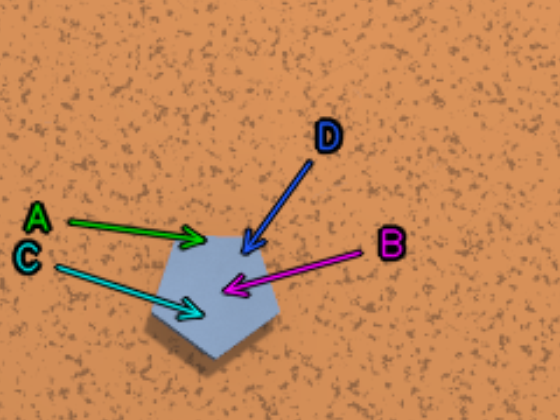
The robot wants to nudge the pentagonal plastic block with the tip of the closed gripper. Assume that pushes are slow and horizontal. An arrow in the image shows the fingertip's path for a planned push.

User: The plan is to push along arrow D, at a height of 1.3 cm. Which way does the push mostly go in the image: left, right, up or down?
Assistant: down

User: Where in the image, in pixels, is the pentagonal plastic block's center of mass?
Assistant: [214, 292]

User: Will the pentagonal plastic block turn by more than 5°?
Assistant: No.
